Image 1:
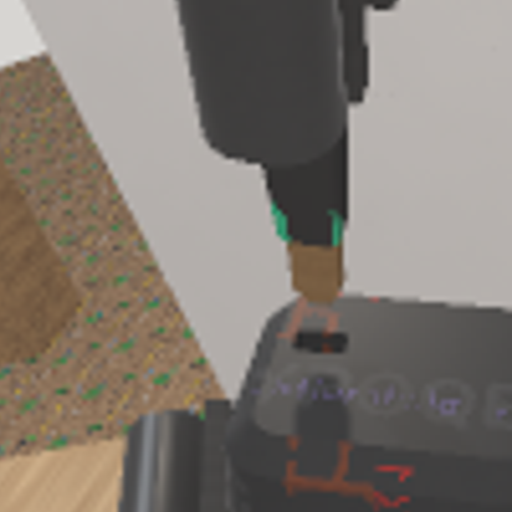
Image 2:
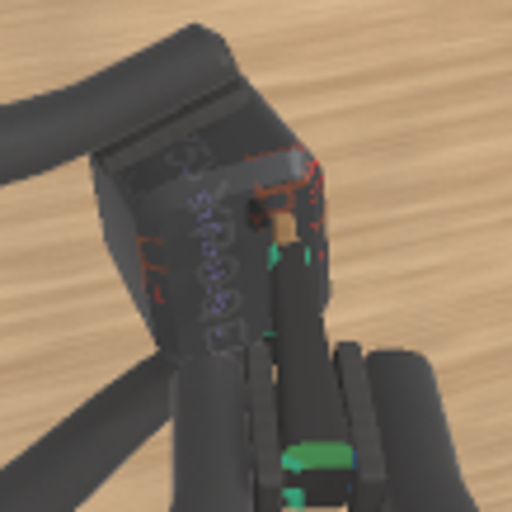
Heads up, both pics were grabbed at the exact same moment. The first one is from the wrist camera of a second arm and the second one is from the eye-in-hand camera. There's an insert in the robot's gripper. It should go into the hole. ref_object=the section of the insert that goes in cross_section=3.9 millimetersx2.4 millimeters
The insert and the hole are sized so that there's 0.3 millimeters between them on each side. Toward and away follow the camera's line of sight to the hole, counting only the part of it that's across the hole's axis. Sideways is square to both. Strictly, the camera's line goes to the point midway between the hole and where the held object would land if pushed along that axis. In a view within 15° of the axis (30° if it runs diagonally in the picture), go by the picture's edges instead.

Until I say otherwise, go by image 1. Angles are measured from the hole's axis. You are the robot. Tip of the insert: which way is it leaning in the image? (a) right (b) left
a
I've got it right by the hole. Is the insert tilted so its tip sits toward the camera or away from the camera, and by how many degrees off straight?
Tip away from the camera, 16.5°
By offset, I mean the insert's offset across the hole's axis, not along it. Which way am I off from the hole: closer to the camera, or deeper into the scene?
Deeper into the scene.
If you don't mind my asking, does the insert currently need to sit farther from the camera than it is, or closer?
closer
